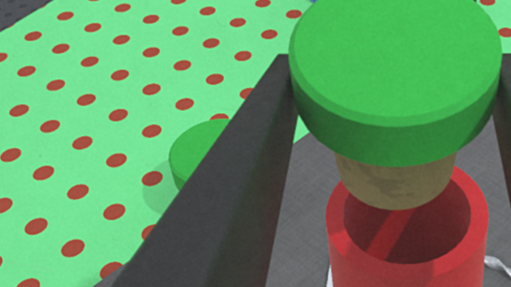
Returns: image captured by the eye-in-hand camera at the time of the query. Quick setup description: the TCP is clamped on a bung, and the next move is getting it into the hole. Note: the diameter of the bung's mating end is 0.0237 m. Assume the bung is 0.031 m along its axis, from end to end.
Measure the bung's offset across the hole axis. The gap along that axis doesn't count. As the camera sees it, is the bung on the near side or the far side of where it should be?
the far side
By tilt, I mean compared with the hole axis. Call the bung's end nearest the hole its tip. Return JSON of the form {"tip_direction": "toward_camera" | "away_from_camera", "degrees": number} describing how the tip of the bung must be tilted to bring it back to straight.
{"tip_direction": "toward_camera", "degrees": 7.0}
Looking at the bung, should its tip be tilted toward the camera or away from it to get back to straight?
toward
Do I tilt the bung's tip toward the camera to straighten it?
Yes.
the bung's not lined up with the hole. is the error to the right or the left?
to the left
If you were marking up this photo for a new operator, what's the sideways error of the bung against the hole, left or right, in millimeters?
Left, 2.0 mm
